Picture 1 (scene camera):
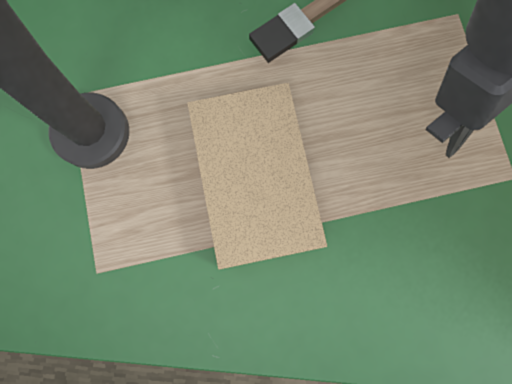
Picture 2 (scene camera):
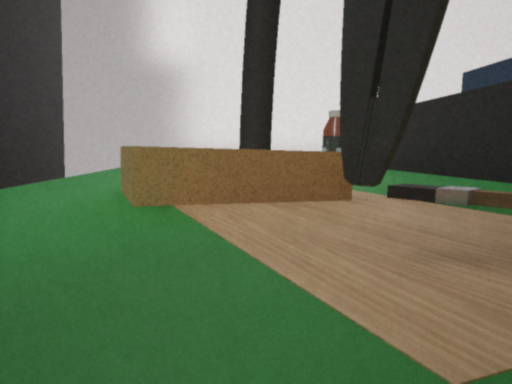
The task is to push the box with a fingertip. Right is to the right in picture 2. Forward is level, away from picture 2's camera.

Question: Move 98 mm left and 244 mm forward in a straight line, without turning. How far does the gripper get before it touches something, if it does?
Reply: About 151 mm
